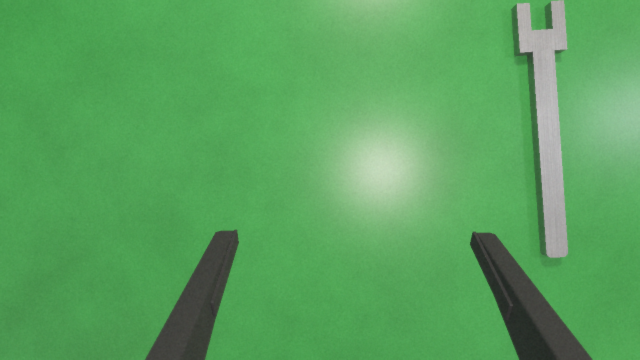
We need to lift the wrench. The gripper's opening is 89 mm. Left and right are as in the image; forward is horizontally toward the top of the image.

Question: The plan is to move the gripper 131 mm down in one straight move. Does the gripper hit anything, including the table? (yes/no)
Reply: no
